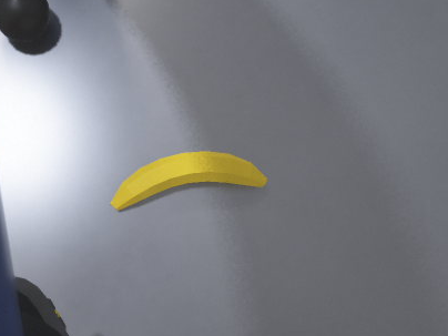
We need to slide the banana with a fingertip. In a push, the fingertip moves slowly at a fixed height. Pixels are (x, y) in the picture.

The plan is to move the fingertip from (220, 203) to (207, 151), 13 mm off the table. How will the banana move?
It slides, and turns counterclockwise by about 35° (seen from above).
